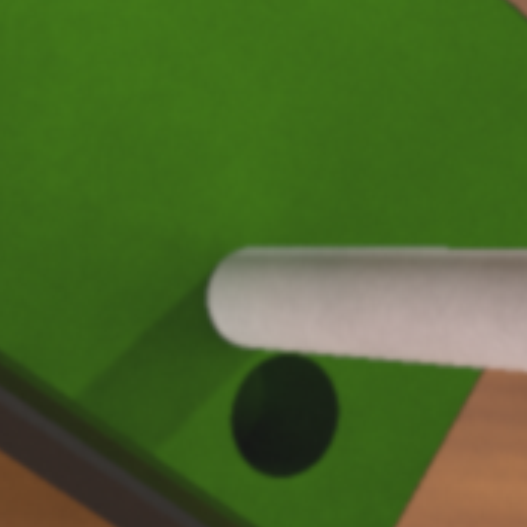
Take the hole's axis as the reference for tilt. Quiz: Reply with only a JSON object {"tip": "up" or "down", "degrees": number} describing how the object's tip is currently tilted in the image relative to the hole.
{"tip": "down", "degrees": 3}

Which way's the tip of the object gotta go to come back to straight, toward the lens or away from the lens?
Toward

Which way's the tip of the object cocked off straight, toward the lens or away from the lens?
Away

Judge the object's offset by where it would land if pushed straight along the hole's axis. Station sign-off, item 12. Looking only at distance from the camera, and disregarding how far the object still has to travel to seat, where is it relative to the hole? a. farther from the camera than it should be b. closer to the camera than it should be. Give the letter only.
b

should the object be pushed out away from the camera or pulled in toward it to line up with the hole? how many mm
pushed out away from the camera, 6.7 mm

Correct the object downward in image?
Yes
